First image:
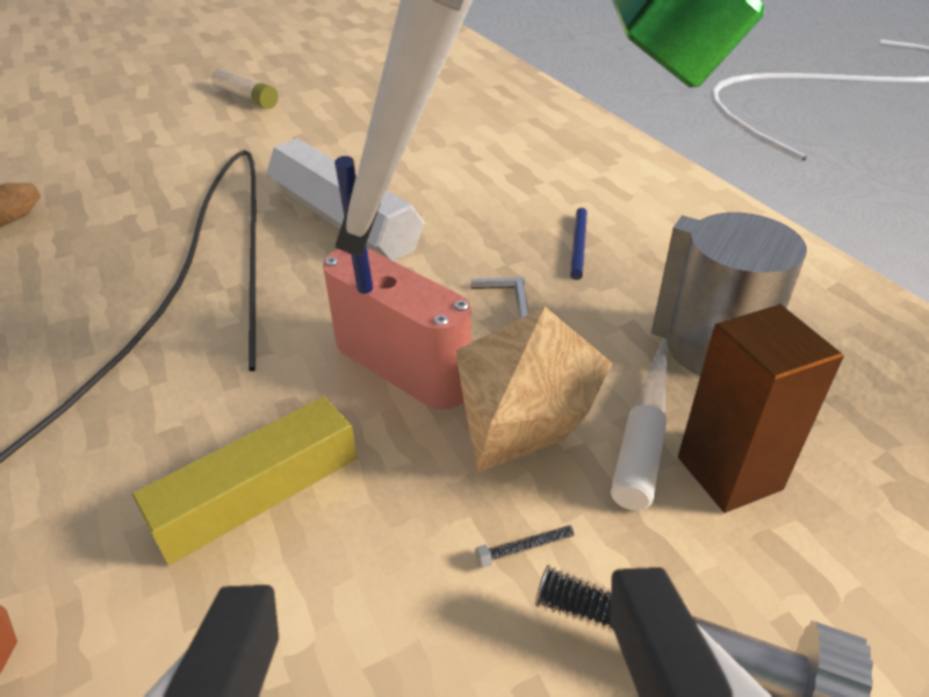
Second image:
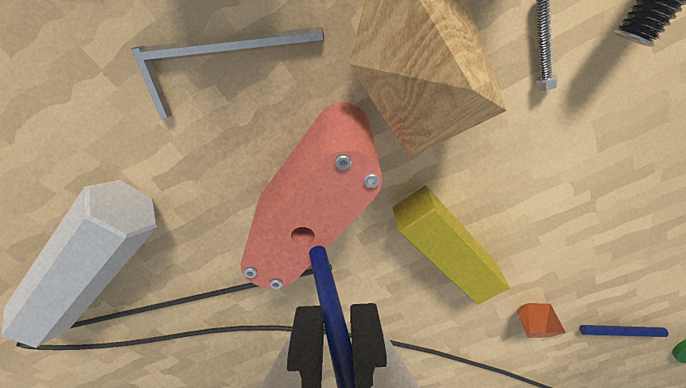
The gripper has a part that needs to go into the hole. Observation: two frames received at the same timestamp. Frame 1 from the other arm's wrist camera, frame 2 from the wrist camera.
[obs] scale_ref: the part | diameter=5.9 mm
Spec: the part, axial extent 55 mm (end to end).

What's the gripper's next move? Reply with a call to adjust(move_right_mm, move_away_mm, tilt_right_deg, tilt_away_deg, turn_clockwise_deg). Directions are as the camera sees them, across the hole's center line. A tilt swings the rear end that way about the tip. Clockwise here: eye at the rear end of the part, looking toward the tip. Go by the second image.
adjust(-5.2, -6.4, -11, 2, 0)
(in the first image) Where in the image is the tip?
(365, 287)
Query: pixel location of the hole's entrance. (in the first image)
(386, 282)
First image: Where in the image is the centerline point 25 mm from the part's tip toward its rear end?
(356, 236)
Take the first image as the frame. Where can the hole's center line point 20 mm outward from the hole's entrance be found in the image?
(381, 235)
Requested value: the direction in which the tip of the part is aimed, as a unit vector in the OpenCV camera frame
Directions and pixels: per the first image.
[0.01, 0.62, 0.79]
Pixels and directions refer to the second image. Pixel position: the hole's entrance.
(302, 236)
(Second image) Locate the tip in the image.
(317, 252)
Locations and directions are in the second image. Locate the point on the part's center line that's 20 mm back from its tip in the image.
(328, 298)
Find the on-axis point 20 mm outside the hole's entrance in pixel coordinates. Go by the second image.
(298, 283)
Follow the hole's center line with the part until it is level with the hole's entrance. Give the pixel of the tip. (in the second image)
(317, 250)
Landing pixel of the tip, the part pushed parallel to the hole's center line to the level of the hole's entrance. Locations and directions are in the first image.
(365, 289)
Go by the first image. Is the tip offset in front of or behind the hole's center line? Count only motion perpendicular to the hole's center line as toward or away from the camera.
In front
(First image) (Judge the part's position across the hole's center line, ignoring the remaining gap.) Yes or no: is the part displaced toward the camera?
Yes
